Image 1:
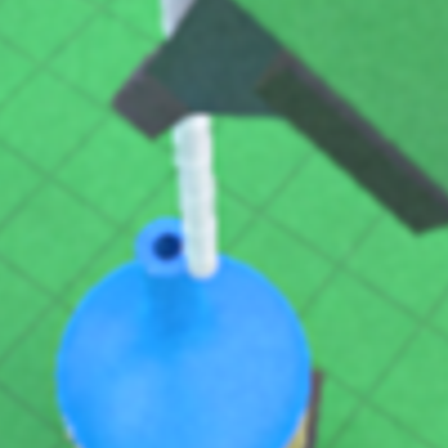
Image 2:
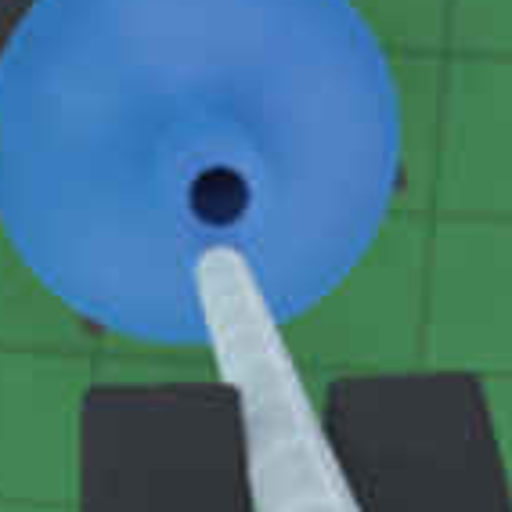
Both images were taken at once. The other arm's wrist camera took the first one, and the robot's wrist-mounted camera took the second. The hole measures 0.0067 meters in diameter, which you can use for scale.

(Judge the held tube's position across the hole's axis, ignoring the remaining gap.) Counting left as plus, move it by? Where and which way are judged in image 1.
6 mm
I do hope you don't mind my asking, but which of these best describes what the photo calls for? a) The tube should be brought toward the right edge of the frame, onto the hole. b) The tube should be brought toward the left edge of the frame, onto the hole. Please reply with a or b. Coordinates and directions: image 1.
b
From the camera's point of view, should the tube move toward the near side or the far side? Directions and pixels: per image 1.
Toward the far side.
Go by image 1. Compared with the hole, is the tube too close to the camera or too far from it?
Too close
